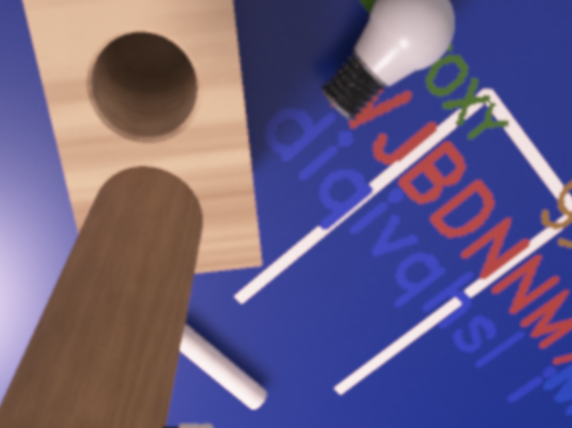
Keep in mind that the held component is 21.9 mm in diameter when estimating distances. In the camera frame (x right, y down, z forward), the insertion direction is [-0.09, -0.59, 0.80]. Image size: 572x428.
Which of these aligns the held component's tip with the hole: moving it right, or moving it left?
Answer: Left
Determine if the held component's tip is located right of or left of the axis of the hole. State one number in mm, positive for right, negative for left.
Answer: 3.6
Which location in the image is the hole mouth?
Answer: (144, 87)
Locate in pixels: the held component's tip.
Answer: (149, 215)
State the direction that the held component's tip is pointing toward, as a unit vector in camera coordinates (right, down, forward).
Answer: [-0.01, -0.56, 0.83]
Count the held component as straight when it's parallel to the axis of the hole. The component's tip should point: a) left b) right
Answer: a
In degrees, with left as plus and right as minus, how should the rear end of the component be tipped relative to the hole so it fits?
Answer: -5°
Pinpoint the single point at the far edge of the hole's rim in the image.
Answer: (140, 138)
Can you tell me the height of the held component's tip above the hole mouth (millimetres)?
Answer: 37.7 mm
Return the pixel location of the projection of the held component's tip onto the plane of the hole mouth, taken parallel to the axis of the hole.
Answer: (154, 147)
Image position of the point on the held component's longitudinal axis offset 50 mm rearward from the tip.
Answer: (110, 340)
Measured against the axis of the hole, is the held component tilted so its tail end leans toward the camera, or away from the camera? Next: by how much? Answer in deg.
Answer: Toward, 1°
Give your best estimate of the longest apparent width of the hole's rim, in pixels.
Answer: 110 px
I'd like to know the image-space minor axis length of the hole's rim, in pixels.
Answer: 103 px
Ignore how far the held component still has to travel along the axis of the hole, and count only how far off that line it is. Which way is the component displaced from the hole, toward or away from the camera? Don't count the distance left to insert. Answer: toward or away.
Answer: away
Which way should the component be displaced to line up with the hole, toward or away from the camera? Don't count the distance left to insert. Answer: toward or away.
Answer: toward
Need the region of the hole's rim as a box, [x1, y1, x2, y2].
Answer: [91, 32, 197, 139]
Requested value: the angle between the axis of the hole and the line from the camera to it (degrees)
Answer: 18°
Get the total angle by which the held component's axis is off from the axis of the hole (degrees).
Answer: 5°
